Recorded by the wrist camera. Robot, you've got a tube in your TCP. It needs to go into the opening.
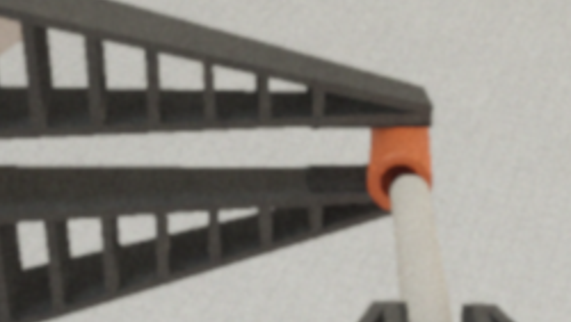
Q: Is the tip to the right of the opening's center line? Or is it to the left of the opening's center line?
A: right

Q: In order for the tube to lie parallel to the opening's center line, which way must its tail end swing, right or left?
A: left

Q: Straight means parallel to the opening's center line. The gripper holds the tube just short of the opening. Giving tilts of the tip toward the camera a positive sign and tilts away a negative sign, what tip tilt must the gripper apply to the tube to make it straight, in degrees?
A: +7°

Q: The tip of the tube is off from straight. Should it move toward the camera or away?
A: toward

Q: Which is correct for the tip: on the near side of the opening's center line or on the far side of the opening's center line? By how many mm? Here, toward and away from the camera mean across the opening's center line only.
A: 0.6 mm to the far side

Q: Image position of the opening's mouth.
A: (400, 184)

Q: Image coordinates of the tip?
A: (409, 193)

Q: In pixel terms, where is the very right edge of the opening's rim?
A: (421, 183)

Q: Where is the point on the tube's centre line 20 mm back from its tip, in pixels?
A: (416, 240)

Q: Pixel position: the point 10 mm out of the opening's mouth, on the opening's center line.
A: (400, 212)

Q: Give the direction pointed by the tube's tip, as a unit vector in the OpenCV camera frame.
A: [-0.07, -0.39, 0.92]

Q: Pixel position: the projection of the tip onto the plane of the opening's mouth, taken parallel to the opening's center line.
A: (409, 187)

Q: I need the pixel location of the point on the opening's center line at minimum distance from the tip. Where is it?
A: (400, 190)

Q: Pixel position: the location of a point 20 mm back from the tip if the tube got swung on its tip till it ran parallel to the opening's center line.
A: (411, 255)
